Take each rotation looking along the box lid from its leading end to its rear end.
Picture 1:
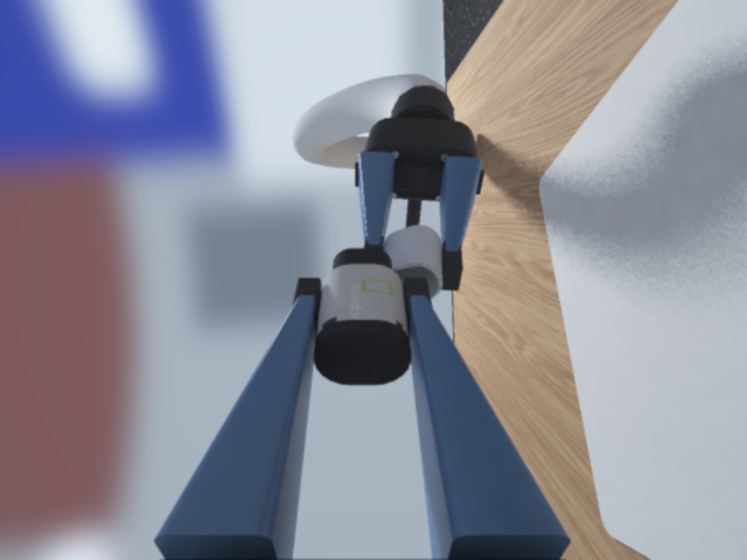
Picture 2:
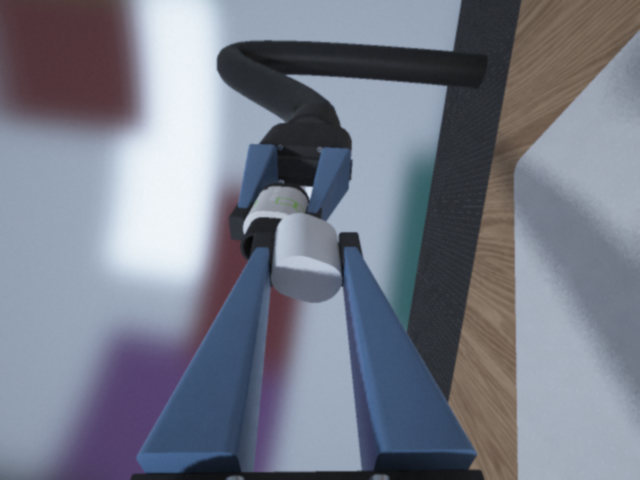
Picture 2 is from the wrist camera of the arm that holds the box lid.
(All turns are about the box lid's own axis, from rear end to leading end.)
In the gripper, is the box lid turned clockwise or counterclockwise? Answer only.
Counterclockwise
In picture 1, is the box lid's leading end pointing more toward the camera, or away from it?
Toward
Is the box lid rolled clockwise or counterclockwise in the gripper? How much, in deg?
24.7° counterclockwise
